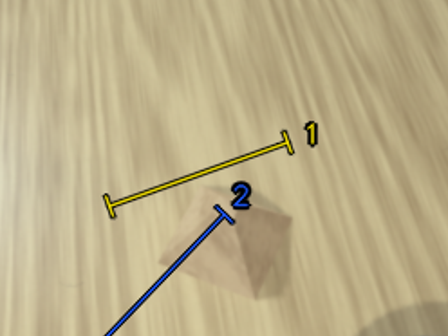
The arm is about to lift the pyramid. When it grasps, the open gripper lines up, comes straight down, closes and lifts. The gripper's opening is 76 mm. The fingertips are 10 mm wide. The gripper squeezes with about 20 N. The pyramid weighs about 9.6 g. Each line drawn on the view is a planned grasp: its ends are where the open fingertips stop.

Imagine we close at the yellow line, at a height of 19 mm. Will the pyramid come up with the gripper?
No.
